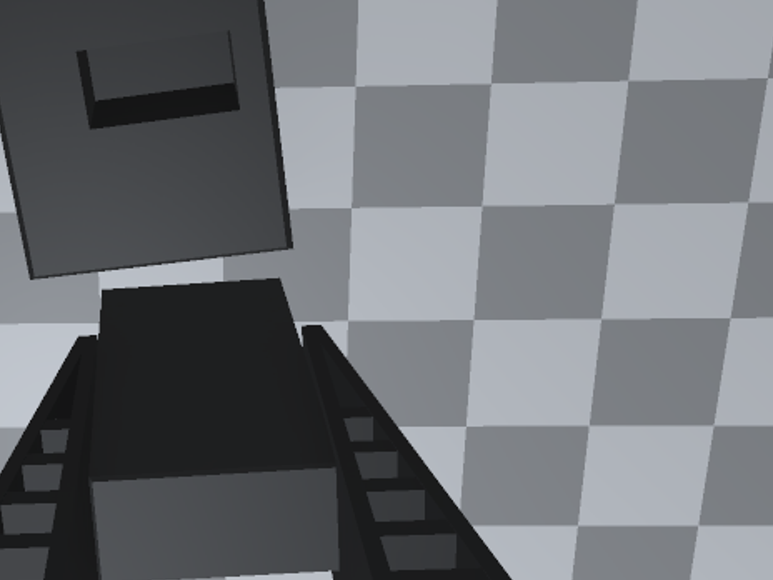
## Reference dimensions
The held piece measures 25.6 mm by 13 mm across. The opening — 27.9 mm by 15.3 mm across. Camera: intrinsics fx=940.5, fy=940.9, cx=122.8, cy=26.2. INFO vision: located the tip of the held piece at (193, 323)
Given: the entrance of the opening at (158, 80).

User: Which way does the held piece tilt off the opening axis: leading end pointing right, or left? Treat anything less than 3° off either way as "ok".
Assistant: ok
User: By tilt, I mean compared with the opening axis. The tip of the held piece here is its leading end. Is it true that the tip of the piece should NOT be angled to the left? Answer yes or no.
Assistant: yes
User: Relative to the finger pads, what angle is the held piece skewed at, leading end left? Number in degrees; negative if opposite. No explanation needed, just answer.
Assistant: 2
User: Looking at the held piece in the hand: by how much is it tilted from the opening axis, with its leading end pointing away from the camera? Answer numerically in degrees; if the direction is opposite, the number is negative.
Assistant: 3
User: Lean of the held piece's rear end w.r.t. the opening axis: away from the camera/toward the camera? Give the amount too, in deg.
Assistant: Toward, 3°
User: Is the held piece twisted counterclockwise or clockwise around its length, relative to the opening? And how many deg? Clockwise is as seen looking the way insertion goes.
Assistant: Clockwise, 4°
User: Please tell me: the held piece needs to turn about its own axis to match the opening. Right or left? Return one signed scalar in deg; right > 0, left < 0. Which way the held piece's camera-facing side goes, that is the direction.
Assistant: -4
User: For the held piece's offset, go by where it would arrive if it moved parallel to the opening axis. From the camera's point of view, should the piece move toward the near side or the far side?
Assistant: Toward the near side.
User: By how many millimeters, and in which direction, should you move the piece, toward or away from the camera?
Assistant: 23.3 mm toward the camera
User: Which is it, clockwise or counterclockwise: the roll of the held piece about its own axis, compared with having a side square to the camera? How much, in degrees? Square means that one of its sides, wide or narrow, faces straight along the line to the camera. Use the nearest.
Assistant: Clockwise, 3°
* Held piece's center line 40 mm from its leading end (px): (216, 524)
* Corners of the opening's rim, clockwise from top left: (75, 51), (229, 30), (240, 110), (89, 129)
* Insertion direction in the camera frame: [0.04, -0.27, 0.96]
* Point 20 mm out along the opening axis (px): (158, 120)
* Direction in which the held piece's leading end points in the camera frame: [0.01, -0.21, 0.98]
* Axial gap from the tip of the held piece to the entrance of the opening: 41.2 mm
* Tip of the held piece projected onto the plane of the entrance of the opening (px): (186, 198)
